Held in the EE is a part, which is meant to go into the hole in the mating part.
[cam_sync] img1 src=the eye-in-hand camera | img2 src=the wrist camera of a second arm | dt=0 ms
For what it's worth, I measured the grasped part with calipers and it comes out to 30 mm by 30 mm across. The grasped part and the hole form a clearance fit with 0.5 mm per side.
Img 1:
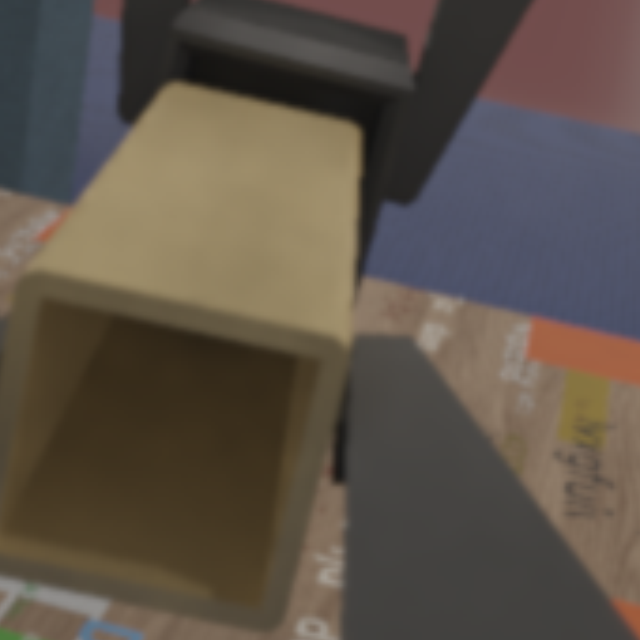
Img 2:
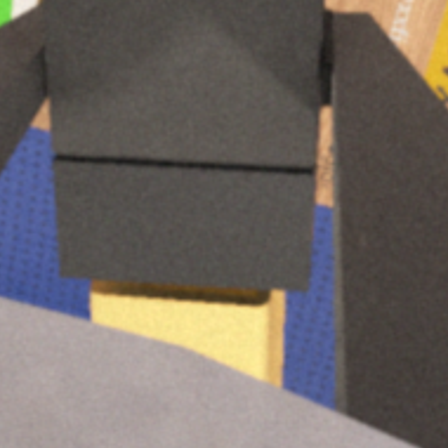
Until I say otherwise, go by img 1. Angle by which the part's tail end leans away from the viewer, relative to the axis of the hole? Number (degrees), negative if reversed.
0
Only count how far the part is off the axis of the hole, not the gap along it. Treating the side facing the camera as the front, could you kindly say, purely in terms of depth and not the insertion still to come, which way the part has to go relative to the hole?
Toward the front
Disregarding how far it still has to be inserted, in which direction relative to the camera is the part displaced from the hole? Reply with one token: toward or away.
away
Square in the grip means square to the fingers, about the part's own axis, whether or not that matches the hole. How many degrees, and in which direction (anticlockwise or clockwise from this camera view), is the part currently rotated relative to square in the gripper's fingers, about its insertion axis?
11°, clockwise
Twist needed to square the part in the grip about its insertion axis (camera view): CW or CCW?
CCW
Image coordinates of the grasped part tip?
x=242, y=199
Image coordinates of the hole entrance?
x=262, y=176
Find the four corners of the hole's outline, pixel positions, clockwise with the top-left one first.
x=187, y=56, x=384, y=107, x=333, y=293, x=142, y=244
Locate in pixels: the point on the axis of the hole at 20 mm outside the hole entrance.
x=250, y=213
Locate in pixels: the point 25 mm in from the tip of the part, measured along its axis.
x=224, y=250
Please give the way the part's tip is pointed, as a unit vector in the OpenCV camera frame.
[0.00, -0.22, 0.98]
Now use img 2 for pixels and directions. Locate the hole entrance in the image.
x=205, y=201
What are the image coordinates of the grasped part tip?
x=196, y=236
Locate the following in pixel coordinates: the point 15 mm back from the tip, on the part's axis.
x=196, y=304
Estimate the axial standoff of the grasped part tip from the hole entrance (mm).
8.8
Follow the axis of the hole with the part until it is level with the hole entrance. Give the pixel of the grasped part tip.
x=195, y=195
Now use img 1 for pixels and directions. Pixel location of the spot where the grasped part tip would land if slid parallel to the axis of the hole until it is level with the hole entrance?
x=247, y=183
